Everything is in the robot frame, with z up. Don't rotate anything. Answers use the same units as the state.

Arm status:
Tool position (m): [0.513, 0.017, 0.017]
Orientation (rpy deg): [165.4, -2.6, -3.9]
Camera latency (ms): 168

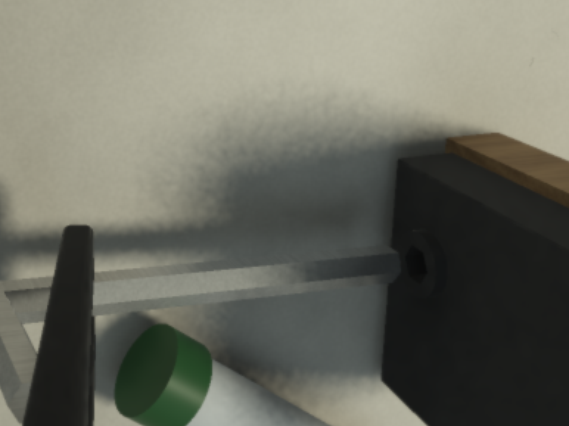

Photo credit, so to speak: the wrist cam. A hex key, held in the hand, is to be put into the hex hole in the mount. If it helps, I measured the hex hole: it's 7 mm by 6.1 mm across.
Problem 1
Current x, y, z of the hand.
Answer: [0.513, 0.017, 0.017]
